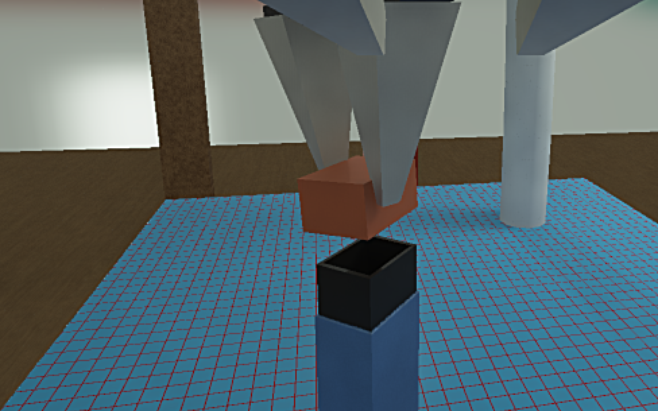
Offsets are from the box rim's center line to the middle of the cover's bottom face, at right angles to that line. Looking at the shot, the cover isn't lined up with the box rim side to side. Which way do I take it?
Right
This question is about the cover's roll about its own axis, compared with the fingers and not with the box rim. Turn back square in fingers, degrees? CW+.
+26°
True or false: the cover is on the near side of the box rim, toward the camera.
True
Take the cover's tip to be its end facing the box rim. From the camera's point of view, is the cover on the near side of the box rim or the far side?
The near side.
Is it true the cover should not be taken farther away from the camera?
No
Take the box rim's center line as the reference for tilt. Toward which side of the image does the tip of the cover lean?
Right
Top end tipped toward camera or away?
away
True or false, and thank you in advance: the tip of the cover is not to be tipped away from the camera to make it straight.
False
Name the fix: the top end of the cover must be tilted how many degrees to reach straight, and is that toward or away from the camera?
3 degrees toward the camera
